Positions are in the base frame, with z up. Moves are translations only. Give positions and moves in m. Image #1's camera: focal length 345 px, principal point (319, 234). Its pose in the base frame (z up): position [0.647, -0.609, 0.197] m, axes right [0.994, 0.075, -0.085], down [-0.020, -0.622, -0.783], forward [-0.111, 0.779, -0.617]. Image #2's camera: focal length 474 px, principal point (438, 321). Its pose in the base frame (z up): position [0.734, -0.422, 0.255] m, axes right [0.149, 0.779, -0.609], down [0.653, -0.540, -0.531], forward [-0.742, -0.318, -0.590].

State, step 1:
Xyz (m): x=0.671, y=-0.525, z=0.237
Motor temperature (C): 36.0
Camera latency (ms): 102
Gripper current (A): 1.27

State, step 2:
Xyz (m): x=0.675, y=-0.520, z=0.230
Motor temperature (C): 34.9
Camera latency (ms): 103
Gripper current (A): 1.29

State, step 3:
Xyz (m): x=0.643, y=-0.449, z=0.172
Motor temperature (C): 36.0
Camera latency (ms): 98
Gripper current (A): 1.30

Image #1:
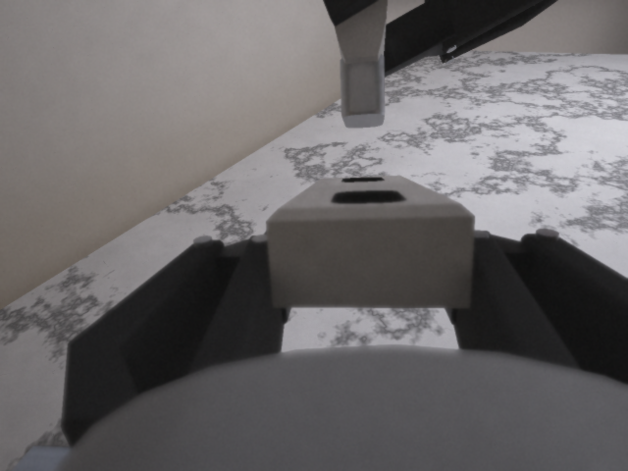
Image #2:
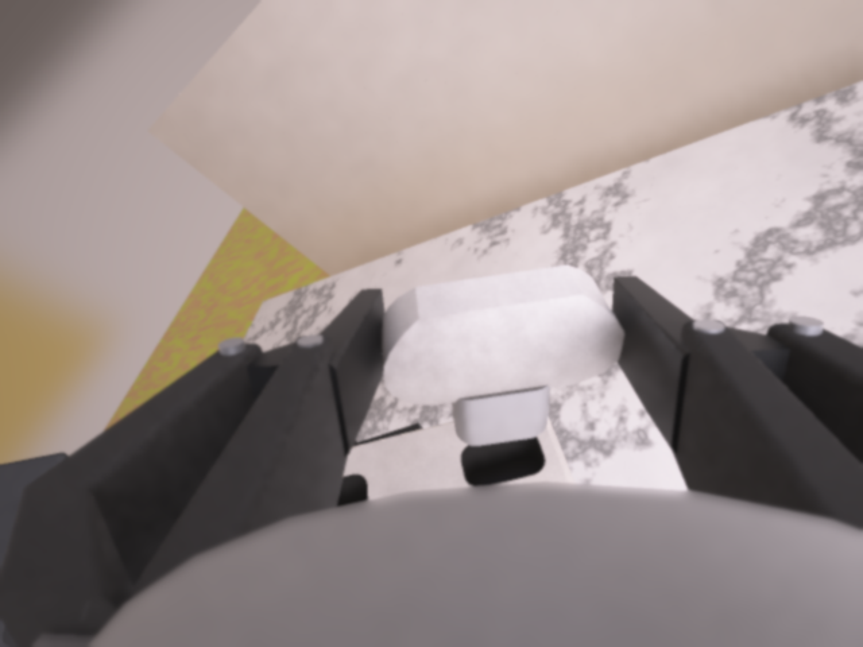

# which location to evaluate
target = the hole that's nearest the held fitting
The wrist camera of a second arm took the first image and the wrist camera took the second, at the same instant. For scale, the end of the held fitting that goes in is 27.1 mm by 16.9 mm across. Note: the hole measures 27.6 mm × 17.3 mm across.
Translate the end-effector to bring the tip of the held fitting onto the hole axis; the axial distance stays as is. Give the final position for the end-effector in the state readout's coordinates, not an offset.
x=0.642, y=-0.451, z=0.173
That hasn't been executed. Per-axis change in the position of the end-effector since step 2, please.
x=-0.032, y=0.071, z=-0.058
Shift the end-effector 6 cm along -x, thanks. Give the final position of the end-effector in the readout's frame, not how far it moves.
x=0.583, y=-0.449, z=0.172
